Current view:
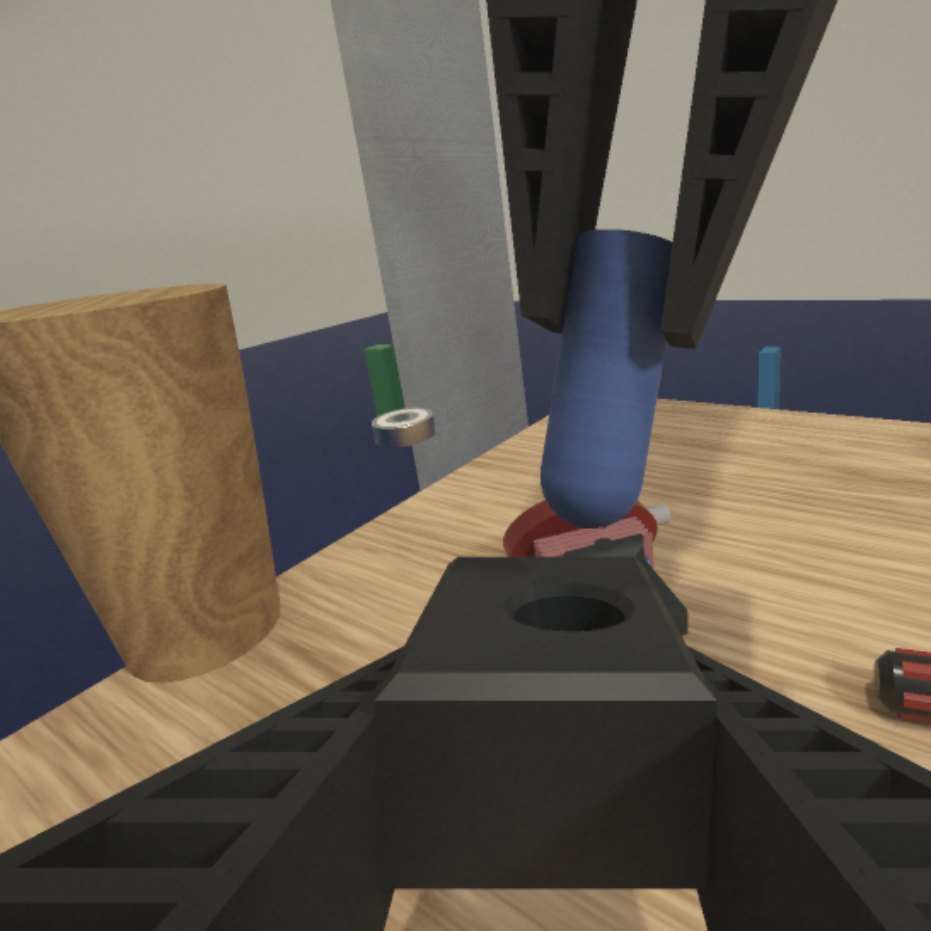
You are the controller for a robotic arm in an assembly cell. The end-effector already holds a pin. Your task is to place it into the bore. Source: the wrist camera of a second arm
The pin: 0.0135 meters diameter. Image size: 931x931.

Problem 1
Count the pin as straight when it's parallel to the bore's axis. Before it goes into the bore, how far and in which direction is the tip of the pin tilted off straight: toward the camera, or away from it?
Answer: 2° toward the camera
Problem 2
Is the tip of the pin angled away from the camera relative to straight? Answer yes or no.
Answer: no
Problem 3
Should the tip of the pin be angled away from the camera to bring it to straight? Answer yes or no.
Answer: yes
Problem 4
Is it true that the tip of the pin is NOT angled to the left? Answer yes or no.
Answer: no
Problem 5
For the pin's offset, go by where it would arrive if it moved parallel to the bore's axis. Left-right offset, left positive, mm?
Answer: -1.8 mm
